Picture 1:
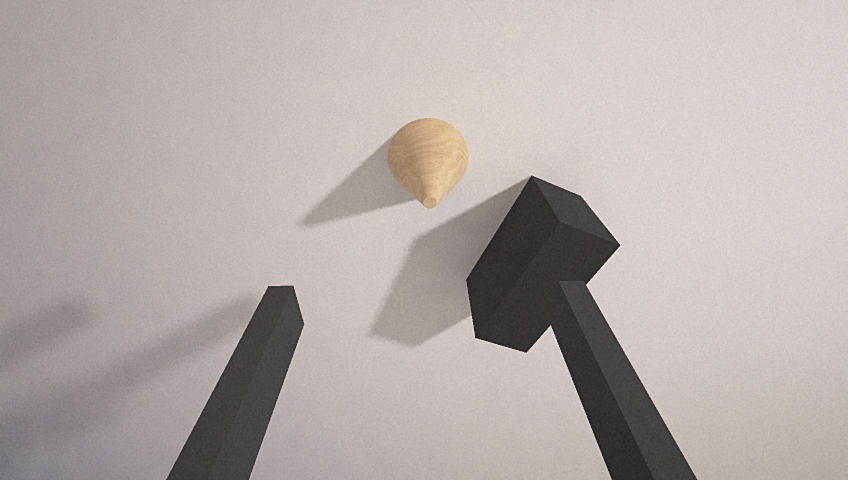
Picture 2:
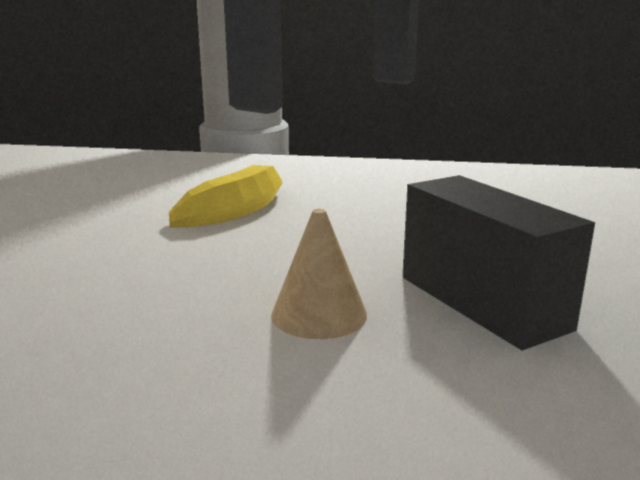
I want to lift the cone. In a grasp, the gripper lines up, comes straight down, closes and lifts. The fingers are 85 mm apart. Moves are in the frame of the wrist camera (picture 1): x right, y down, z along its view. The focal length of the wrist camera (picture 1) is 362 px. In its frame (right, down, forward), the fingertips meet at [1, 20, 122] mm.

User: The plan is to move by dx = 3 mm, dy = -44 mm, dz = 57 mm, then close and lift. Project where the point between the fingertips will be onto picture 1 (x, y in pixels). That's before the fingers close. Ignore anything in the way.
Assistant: [431, 192]

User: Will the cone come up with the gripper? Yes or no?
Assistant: Yes
